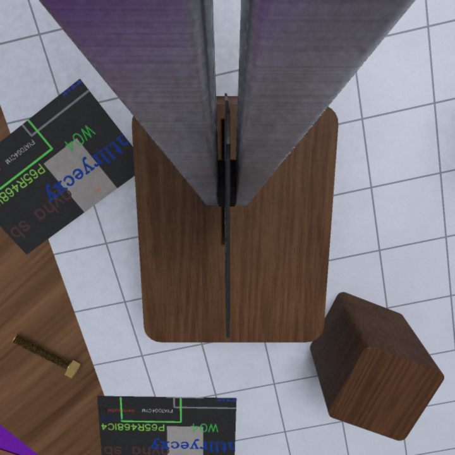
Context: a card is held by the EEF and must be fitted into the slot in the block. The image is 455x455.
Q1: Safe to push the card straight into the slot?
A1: No. Move the card 12.3 mm toward the bottom of the picture. Then guide it straight in.
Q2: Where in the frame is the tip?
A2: (225, 164)
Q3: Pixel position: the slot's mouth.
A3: (224, 185)
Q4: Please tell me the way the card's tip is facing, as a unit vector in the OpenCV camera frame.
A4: [-0.01, -0.31, 0.95]
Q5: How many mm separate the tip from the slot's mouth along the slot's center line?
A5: Can't tell exactly from nearly end-on: roughly 1 to 23 mm. A look from the side would help.
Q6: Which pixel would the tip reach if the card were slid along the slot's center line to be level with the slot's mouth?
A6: (225, 156)
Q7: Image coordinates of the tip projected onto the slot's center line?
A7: (224, 194)
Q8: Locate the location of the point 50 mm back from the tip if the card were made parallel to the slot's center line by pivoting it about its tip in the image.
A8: (225, 197)
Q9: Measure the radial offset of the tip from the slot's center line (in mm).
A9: 12.3 mm
